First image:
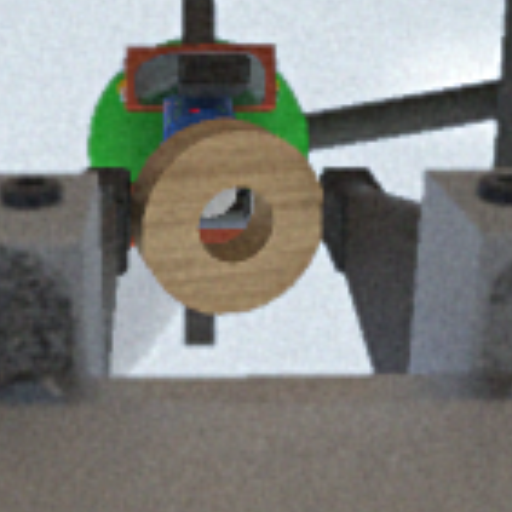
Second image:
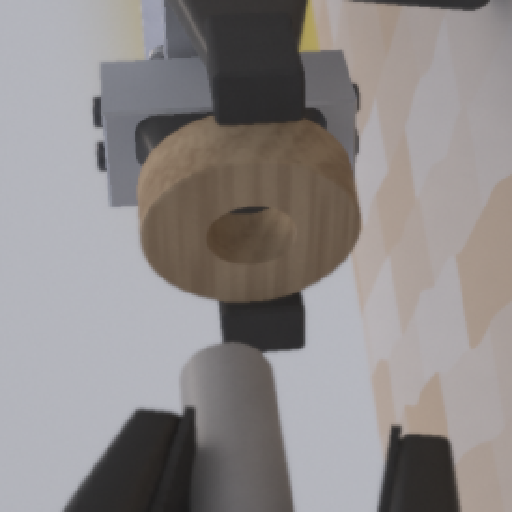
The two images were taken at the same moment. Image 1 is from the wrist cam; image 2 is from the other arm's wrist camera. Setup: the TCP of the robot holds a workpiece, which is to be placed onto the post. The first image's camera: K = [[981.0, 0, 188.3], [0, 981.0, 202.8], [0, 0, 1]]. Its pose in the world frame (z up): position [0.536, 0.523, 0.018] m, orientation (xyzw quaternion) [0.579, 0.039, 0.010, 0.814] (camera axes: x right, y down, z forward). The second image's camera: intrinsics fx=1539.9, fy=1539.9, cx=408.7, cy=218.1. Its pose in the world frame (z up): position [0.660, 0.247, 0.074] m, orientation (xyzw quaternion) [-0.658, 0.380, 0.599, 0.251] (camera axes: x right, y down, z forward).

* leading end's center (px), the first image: [217, 208]
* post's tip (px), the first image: [207, 189]
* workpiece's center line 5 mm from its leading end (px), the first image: [229, 218]
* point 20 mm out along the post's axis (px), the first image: [213, 228]
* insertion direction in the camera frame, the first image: [-0.02, -0.30, 0.95]
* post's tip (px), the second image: [226, 379]
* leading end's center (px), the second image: [252, 236]
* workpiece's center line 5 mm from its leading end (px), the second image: [248, 204]
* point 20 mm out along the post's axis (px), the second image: [213, 268]
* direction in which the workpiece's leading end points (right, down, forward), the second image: [0.15, 0.76, -0.64]
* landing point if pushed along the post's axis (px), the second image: [273, 372]
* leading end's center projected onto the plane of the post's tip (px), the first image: [210, 161]

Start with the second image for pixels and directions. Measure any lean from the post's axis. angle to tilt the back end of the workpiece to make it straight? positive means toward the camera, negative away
-16°

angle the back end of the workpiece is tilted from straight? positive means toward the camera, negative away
+16°

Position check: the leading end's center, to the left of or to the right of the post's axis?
right

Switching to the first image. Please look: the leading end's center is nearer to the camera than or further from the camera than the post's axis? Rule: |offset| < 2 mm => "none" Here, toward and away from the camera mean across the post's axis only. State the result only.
nearer

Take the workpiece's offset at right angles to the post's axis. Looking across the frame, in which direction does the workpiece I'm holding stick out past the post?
To the right.
